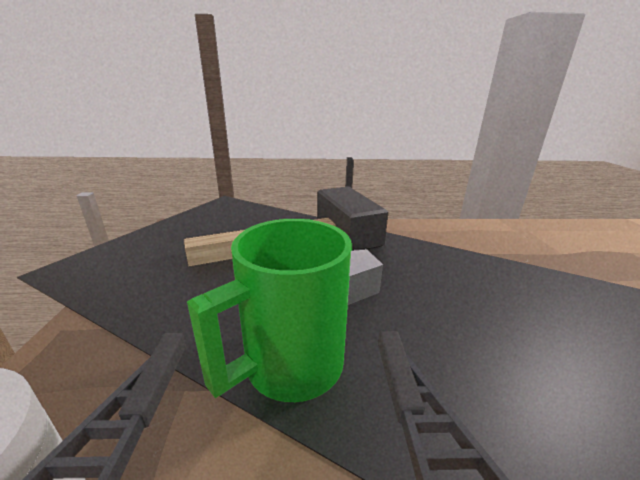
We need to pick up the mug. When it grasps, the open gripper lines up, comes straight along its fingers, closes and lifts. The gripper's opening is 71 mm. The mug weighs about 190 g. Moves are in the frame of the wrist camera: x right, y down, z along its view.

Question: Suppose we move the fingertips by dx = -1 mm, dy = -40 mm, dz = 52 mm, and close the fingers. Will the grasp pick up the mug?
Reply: No.
